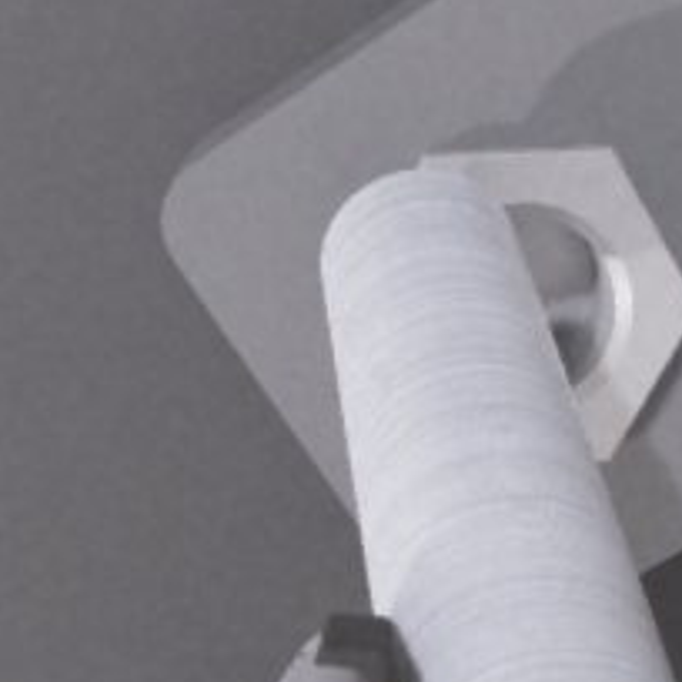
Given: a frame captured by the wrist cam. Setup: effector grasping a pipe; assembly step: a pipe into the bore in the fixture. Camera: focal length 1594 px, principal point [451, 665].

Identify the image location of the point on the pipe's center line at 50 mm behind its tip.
[475, 483]
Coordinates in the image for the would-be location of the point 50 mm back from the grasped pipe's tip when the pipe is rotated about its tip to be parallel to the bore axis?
[443, 361]
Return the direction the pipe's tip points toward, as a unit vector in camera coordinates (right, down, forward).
[-0.13, -0.66, 0.74]
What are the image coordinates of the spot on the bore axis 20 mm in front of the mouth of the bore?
[539, 351]
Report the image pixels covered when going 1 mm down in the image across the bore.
7.1
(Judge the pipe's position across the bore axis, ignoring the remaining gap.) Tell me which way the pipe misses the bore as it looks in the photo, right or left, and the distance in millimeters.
Left, 14.9 millimeters
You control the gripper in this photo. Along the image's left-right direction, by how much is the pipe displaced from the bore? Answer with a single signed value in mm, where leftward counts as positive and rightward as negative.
+14.9 mm
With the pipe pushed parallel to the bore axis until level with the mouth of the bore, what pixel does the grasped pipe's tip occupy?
[416, 246]
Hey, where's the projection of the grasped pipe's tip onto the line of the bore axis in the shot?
[531, 336]
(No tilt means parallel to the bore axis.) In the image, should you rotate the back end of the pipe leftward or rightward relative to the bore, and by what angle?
Leftward, 4°
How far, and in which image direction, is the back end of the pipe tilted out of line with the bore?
4° to the right
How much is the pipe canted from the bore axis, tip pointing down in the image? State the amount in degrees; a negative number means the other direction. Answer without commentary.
-16
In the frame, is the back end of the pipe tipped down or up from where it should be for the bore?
down
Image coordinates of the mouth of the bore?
[522, 316]
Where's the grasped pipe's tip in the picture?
[420, 263]
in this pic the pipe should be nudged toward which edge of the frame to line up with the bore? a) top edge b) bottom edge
b
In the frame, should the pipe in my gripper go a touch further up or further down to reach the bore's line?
down
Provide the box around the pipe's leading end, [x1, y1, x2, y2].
[321, 169, 517, 350]
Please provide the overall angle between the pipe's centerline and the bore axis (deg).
17 degrees
